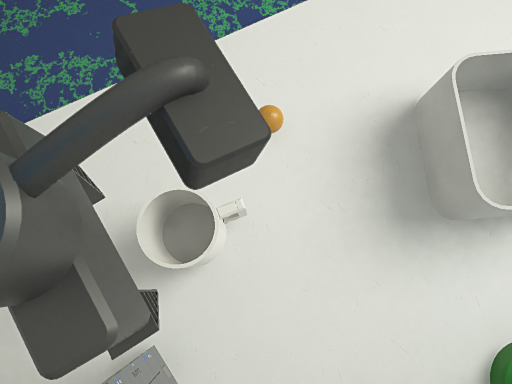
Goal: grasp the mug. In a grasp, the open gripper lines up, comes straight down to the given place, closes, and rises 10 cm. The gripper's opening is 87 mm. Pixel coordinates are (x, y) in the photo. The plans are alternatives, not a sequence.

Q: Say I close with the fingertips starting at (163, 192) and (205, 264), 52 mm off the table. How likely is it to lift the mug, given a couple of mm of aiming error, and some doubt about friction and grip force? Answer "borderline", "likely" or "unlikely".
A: likely

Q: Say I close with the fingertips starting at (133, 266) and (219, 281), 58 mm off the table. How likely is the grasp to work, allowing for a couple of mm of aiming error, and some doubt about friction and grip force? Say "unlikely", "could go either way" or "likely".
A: unlikely

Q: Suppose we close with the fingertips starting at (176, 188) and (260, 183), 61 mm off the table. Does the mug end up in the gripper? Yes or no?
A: No

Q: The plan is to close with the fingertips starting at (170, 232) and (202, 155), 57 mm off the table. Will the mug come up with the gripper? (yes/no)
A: yes

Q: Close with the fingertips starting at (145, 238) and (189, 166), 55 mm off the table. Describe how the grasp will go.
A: A finger hits the mug on the way in.

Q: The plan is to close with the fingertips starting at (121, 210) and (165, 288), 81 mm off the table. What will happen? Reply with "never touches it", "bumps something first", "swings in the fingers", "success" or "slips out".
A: slips out

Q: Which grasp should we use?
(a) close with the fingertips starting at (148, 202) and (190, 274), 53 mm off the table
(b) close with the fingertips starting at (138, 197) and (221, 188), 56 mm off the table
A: (a)

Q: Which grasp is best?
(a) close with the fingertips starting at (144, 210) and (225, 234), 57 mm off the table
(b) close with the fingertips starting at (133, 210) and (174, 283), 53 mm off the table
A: (a)
